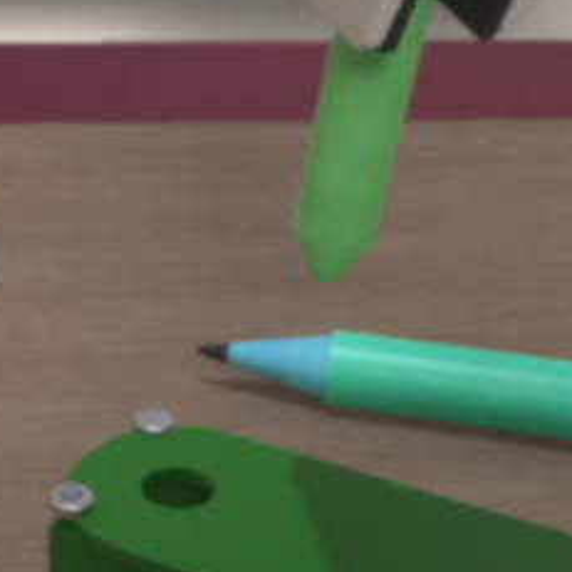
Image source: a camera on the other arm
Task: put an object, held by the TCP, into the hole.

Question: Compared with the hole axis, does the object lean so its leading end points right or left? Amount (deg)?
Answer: Left, 6.4°
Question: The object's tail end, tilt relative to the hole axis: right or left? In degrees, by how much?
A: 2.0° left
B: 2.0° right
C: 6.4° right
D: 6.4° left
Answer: C
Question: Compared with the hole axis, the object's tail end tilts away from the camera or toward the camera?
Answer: Away
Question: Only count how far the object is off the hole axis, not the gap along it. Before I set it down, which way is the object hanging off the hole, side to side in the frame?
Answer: Right
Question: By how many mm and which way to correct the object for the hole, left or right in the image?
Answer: 19 mm left
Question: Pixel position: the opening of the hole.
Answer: (177, 487)
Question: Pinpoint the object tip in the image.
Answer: (322, 278)
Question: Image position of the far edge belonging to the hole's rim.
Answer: (181, 467)
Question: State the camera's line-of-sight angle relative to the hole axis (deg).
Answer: 56.2°
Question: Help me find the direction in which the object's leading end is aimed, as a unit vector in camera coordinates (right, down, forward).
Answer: [-0.14, 0.89, 0.43]
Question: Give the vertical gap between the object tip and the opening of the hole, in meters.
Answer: 0.036 m
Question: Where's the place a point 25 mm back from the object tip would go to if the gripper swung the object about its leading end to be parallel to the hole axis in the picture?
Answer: (342, 102)
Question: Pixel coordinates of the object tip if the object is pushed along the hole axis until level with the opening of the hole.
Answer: (298, 488)
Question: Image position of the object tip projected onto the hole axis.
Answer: (189, 277)
